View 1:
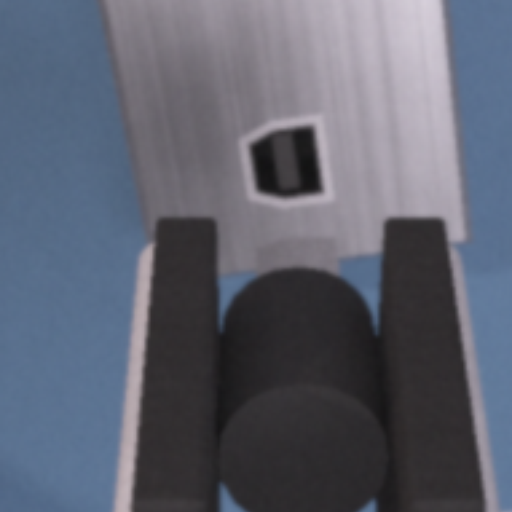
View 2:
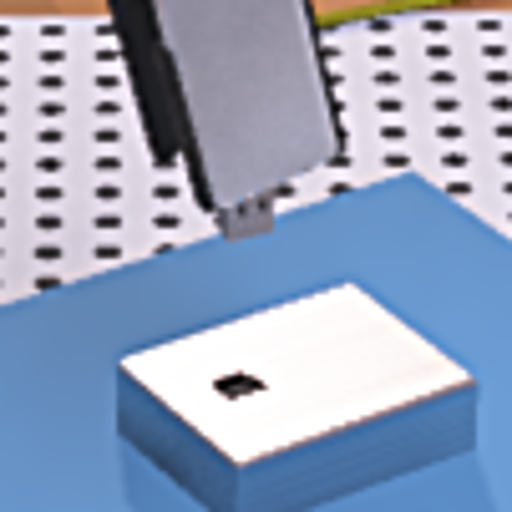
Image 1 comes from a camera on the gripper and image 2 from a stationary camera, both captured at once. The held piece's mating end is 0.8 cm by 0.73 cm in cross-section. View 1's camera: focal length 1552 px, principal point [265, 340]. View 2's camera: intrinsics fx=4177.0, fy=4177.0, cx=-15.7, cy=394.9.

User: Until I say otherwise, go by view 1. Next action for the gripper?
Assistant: Turn the held piece 9° anticlockwise, as seen from its rear end. Move the held piece 0.001 m to the left. Then push it straight in.
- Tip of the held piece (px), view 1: [295, 276]
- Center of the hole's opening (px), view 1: [285, 163]
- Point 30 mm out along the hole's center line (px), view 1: [289, 278]
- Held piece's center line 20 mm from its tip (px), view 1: [299, 379]
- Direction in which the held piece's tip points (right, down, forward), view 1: [0.00, -0.46, 0.89]
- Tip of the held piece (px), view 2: [242, 227]
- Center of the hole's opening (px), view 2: [237, 385]
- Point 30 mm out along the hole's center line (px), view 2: [239, 227]
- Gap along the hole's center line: 0.030 m
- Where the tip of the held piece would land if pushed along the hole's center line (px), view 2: [240, 386]
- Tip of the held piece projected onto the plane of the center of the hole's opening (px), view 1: [290, 161]
